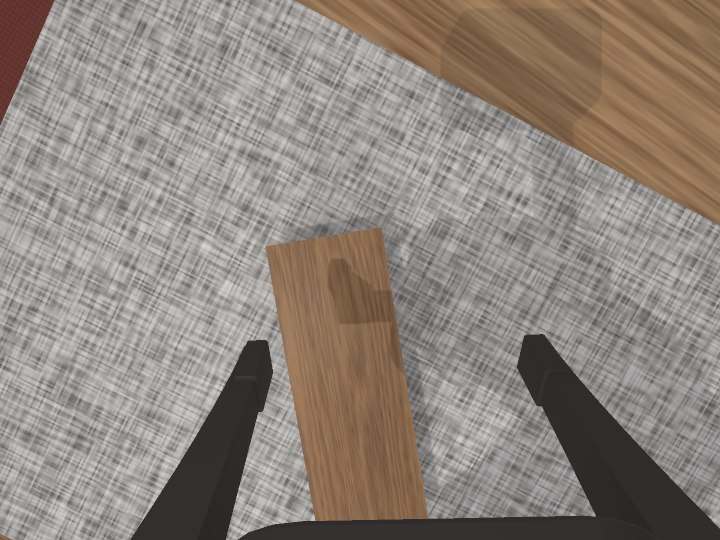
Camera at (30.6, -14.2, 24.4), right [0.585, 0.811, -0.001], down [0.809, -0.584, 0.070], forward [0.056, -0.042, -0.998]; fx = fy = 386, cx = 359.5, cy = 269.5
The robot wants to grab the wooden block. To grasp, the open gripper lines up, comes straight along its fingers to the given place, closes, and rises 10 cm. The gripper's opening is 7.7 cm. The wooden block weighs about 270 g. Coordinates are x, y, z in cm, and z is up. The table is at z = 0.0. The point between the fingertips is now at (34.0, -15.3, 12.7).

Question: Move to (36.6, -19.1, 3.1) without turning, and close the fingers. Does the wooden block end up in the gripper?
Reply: Yes
